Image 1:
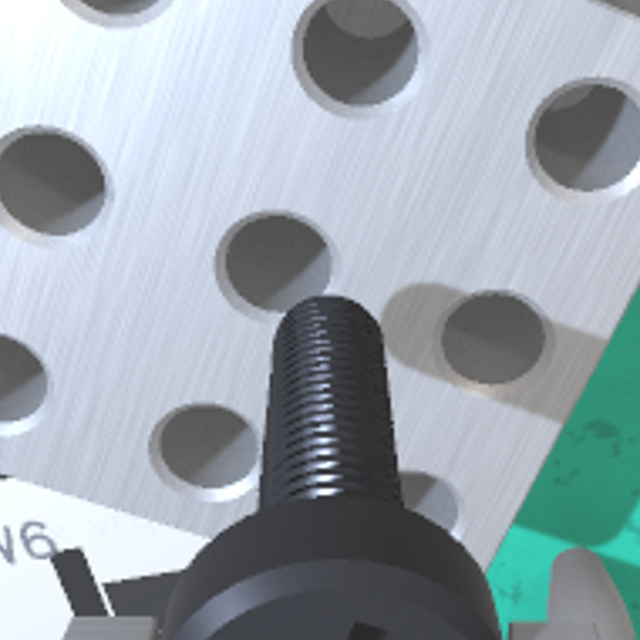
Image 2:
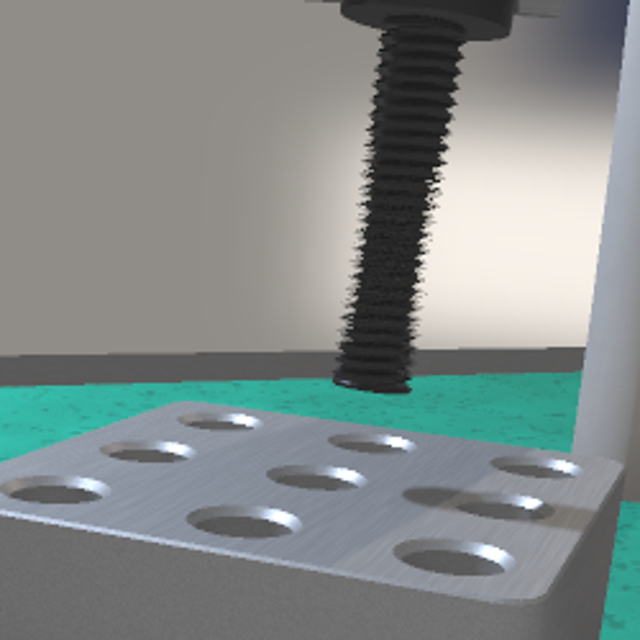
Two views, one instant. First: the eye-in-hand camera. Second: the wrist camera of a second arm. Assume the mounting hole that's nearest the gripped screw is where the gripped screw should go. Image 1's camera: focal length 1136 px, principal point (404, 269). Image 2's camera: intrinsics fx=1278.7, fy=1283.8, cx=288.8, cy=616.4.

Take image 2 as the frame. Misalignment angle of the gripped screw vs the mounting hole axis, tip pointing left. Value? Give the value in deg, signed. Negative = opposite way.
4

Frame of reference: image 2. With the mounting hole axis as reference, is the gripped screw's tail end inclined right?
Yes

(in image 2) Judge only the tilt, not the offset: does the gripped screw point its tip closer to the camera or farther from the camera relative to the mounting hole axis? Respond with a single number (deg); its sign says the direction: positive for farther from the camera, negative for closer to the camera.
-4

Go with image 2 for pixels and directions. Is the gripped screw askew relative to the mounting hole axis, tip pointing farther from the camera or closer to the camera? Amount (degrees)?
4° closer

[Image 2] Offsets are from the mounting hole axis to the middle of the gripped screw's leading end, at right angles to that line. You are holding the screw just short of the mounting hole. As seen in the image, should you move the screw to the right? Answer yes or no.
No

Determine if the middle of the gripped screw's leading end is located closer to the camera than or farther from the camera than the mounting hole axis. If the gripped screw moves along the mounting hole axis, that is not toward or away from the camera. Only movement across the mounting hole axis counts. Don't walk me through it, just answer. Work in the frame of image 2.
Closer
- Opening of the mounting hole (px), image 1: (277, 269)
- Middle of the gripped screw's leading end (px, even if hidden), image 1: (328, 342)
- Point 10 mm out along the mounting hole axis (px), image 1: (272, 291)
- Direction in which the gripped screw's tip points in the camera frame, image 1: [-0.07, -0.36, 0.93]
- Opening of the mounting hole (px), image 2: (316, 477)
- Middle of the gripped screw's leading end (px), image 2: (370, 388)
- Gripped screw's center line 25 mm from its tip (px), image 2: (386, 280)
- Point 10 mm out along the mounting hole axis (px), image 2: (319, 437)
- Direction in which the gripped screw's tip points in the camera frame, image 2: [-0.13, 0.95, 0.28]
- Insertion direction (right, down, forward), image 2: [-0.06, 0.94, 0.34]
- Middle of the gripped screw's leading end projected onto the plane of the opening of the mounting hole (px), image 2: (362, 483)
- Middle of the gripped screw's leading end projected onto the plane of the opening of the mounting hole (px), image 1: (335, 286)

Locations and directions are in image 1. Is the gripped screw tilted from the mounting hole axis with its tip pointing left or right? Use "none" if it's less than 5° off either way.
none

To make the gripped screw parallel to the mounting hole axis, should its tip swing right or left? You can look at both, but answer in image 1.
Right

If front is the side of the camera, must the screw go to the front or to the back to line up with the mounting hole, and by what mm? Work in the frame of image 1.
To the front, 1.5 mm.

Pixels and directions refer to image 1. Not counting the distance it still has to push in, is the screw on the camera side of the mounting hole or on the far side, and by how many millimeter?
On the far side, 1.5 mm.
